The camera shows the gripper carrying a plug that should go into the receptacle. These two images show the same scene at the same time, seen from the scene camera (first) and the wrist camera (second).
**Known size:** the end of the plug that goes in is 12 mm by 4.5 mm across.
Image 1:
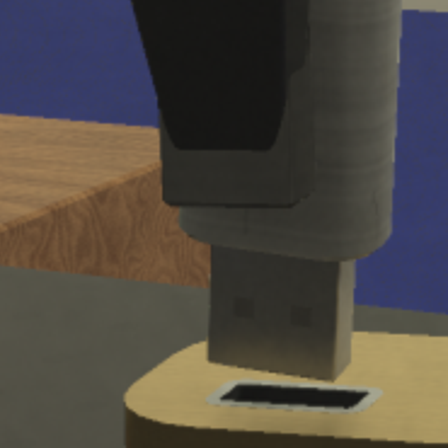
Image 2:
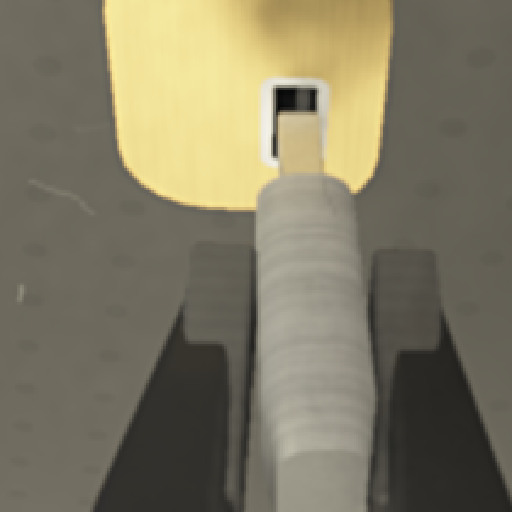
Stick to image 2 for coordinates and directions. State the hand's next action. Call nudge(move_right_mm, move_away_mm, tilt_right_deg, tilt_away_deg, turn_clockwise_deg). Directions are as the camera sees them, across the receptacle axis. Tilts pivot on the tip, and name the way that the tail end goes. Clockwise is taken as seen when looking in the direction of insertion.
nudge(-0.6, -1.2, -5, 6, 1)
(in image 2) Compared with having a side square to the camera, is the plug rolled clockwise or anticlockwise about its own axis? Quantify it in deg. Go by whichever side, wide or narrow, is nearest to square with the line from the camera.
Clockwise, 3°
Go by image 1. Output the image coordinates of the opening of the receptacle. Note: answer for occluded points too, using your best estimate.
[294, 396]
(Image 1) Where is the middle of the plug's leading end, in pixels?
[278, 364]
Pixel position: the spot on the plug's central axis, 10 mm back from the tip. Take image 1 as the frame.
[283, 256]
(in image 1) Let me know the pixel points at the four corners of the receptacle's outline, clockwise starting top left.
[216, 400], [238, 383], [371, 392], [352, 409]
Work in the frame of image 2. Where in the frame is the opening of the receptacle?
[294, 124]
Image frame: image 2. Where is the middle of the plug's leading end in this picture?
[298, 151]
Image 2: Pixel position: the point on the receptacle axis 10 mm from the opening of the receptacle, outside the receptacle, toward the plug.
[290, 193]
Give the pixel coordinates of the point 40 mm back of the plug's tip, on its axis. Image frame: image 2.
[319, 474]
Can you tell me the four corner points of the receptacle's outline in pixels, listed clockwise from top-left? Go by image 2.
[272, 84], [319, 86], [314, 161], [270, 159]
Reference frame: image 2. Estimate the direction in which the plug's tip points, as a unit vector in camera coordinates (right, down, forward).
[-0.06, -0.61, 0.79]
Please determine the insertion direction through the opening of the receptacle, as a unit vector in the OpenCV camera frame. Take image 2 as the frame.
[0.02, -0.68, 0.73]
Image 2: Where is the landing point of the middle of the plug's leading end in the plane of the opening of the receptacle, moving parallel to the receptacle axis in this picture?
[299, 131]
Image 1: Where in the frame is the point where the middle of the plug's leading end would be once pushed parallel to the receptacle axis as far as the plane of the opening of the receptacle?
[279, 397]
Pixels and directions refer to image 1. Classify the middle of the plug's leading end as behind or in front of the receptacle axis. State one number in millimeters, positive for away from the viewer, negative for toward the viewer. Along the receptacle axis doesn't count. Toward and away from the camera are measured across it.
-0.1
